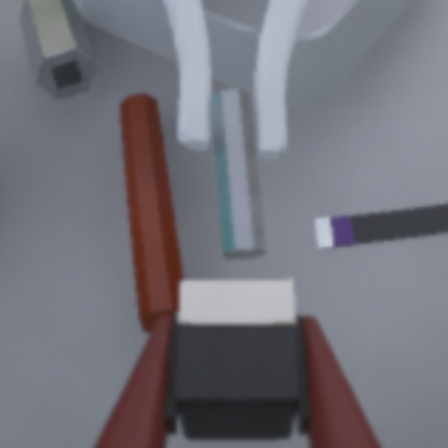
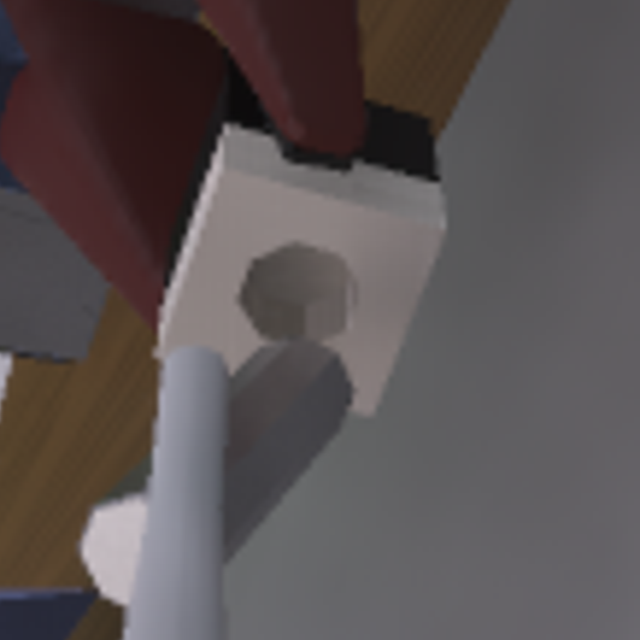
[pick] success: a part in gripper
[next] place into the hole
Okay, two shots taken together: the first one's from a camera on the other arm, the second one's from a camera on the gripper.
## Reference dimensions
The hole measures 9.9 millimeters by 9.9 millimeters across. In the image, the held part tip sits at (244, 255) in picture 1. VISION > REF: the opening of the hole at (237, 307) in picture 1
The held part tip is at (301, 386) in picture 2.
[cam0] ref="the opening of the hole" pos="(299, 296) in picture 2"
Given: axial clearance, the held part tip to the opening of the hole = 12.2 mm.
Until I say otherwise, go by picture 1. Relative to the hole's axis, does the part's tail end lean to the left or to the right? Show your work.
Tip at (244, 255)
30 mm back along its center line: (232, 118)
If it were straight, that would be at (243, 143)
The difference has a component of 11.1 px to the left
At about 4.54 px/mm, that's 11.1 / 4.54 = 2.4 mm
Its tail end leans asin(2.4 / 30) = 5° that way, so its tip points to the right
Answer: left

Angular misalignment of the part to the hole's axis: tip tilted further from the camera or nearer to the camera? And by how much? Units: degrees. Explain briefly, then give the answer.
Tip at (244, 255)
30 mm back along its center line: (232, 118)
If it were straight, that would be at (243, 143)
The difference has a component of 32.3 px nearer to the camera
At about 3.07 px/mm, that's 32.3 / 3.07 = 10.5 mm
Its tail end leans asin(10.5 / 30) = 20° that way, so its tip points further from the camera
Answer: further, 20 degrees

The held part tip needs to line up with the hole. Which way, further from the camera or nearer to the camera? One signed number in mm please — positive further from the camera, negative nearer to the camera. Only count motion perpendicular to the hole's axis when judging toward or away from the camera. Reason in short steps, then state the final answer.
Picture 1: tip at (244, 255), hole at (237, 307)
Picture 2: tip at (301, 386), hole at (299, 296)
Let g be the gap along the axis, d the offset away from picture 1's camera, and s the offset to the right in picture 1
s ≈ 1.5 mm
In picture 1 it looks 10.4 mm out along the axis: 0.88 g - 0.48 d = 10.4
In picture 2 it looks 0.1 mm across the axis (right is positive): 0.95 d - 0.32 s = 0.1
Solving: g = 12.2 mm, d = 0.6 mm
Answer: -0.6

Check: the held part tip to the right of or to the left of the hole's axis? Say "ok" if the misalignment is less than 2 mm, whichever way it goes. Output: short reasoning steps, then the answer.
Tip at (244, 255), hole at (237, 307)
Gap along the axis ≈ 12.2 mm
Pushed straight in, it lands at (245, 308)
Its miss has a component of 8.0 px to the right
Scale that way ≈ 5.31 px/mm
Offset = 8.0 / 5.31 = 1.5 mm
Answer: ok
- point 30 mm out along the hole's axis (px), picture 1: (236, 184)
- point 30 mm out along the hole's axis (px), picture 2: (301, 493)
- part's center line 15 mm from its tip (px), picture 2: (240, 452)
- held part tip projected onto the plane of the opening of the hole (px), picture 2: (300, 312)
